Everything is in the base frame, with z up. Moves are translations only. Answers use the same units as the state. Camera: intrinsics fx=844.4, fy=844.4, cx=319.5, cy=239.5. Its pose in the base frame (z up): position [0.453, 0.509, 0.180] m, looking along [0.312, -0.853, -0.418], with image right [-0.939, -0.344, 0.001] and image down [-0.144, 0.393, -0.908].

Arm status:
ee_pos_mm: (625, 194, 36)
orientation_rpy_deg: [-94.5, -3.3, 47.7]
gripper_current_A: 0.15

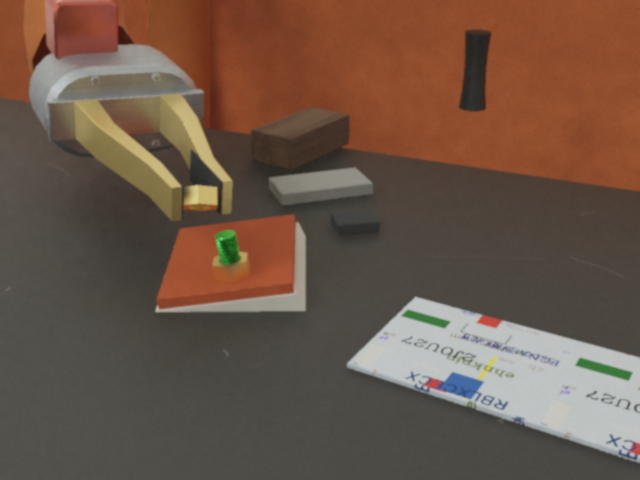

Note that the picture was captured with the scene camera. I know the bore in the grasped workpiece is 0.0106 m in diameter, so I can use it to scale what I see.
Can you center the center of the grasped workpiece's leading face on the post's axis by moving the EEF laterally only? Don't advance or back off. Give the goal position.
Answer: (618, 189, 37)
